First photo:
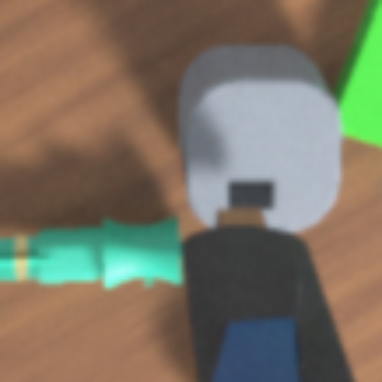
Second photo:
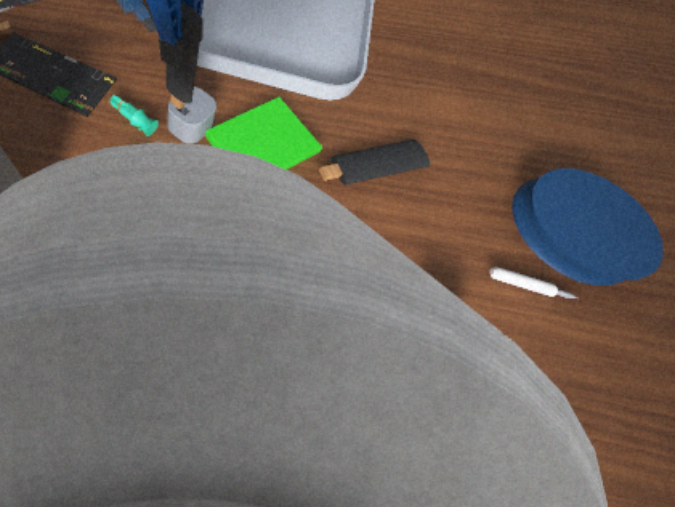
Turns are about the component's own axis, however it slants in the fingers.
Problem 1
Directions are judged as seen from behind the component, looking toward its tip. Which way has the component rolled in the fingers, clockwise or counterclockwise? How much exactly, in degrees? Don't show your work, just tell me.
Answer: Clockwise, 10°

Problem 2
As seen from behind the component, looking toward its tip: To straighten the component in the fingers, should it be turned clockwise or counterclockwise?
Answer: Counterclockwise

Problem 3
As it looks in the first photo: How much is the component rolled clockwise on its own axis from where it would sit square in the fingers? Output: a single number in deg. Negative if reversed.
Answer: 10
